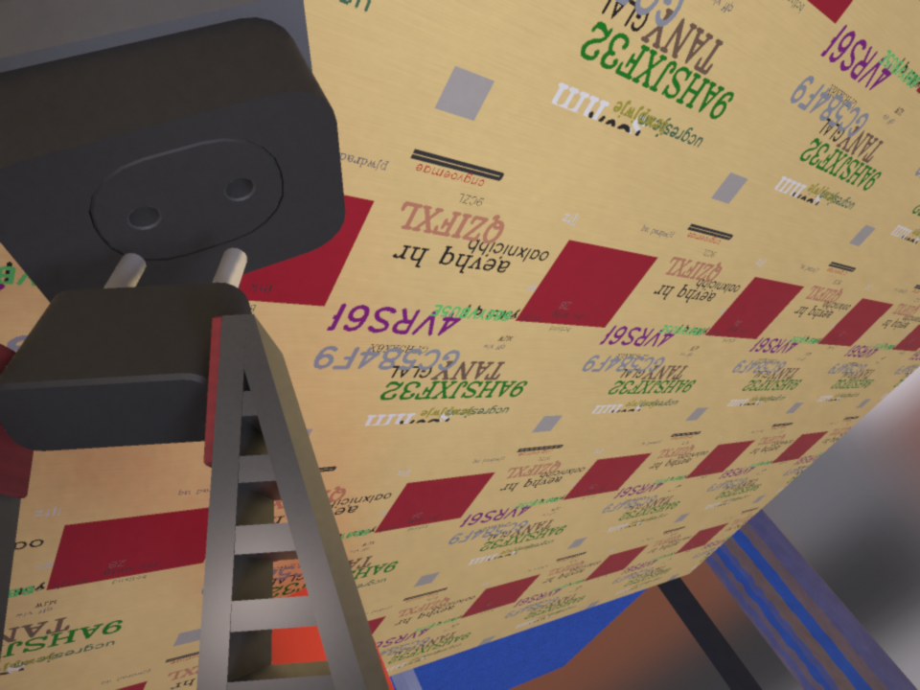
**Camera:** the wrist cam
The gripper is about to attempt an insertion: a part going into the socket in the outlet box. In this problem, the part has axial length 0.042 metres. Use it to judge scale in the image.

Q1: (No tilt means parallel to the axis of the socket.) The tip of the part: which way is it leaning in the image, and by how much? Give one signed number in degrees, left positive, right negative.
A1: -23°

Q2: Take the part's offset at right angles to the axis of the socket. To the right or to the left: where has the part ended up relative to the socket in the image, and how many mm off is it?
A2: To the left, 5.3 mm

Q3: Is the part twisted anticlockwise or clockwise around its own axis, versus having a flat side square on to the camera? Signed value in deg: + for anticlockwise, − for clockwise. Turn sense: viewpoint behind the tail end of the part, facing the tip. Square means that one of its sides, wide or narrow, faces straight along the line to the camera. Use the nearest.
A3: 35

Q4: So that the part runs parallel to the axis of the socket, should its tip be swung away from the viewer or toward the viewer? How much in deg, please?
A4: toward, 24°

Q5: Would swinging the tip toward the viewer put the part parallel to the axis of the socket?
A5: yes

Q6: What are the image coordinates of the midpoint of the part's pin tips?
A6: (185,259)

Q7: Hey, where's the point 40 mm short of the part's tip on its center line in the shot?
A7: (116,405)

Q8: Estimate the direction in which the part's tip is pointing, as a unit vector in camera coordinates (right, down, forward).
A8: [-0.07, -0.63, 0.77]

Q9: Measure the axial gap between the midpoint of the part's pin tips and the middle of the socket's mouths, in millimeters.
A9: 12.4 mm

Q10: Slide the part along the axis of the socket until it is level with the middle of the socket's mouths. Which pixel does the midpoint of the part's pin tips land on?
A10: (166,211)

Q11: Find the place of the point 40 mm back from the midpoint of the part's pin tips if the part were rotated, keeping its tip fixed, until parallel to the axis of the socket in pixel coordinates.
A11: (255,438)

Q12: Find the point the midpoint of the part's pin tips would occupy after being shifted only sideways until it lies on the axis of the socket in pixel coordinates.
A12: (212,250)
